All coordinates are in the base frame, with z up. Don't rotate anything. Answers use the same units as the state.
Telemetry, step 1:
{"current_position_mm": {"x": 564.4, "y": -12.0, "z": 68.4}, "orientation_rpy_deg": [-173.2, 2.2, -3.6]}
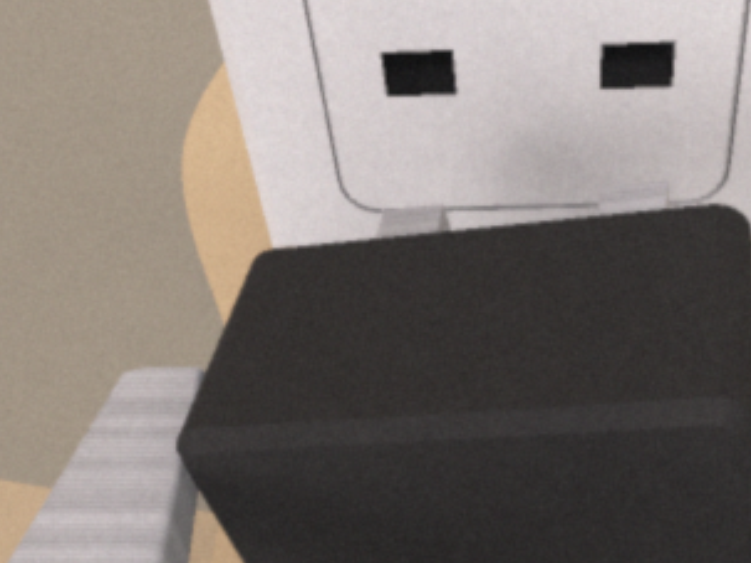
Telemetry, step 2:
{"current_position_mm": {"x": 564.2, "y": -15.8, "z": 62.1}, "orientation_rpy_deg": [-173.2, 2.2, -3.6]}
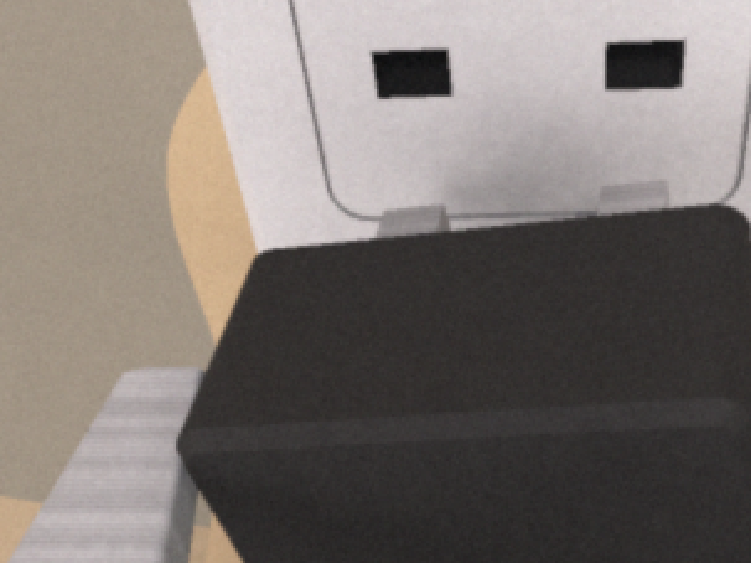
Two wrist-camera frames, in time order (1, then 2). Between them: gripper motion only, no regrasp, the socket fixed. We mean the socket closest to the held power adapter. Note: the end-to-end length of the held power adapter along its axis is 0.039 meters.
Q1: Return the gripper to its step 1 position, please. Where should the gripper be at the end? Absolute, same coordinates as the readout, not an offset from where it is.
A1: {"x": 564.4, "y": -12.0, "z": 68.4}
